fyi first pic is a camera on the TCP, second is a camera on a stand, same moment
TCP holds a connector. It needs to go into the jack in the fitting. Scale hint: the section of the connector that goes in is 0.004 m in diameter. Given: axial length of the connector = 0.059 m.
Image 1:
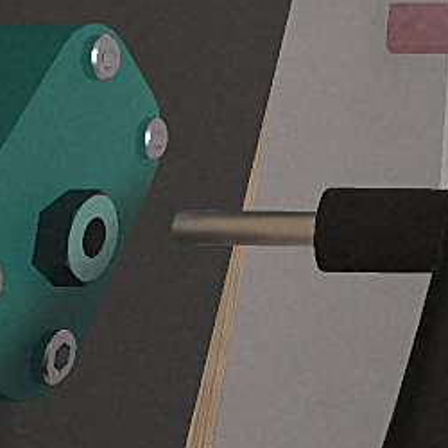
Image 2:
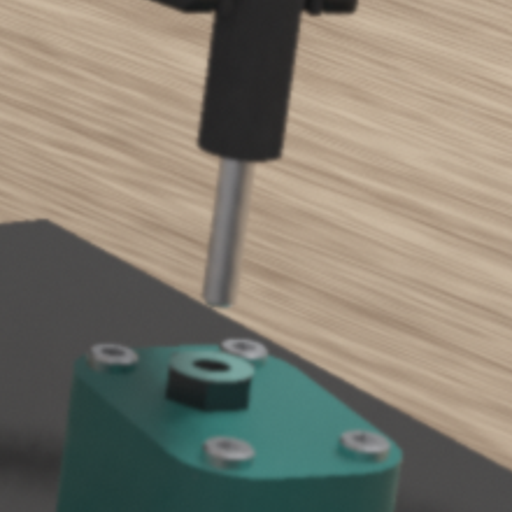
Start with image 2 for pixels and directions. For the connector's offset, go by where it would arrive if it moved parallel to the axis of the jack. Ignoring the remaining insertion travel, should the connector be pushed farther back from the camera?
Yes.
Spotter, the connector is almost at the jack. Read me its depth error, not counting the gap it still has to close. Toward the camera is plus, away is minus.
+3 mm
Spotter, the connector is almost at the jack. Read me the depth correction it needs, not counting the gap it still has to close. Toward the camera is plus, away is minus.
-3 mm
